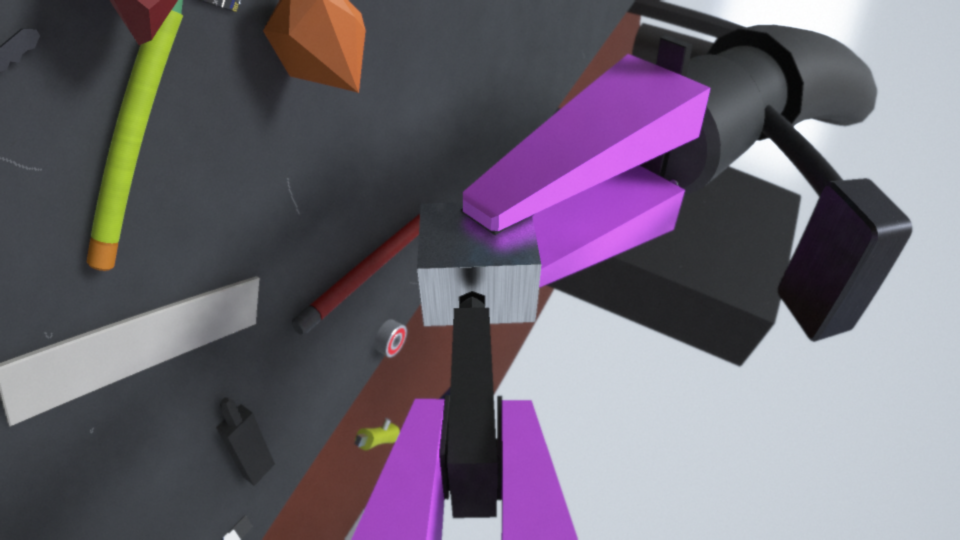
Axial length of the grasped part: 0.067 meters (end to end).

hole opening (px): [472, 301]
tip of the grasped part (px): [472, 302]
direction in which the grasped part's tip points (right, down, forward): [-0.02, -0.50, 0.87]
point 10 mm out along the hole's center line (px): [473, 327]
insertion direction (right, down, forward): [-0.05, -0.70, 0.72]
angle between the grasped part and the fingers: 4°
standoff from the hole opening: 3 mm
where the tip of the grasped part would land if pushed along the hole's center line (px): [471, 294]

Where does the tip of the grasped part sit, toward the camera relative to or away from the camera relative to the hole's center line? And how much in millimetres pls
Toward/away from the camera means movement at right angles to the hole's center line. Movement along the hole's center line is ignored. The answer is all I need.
3 mm toward

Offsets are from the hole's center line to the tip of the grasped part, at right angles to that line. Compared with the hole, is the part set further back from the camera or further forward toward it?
Further forward

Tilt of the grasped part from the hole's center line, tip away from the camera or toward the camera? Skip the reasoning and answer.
away

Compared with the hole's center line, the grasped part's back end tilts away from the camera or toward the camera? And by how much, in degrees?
14° toward

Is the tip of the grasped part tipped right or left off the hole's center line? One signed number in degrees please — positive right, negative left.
1

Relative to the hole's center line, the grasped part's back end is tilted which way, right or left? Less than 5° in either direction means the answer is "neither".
neither
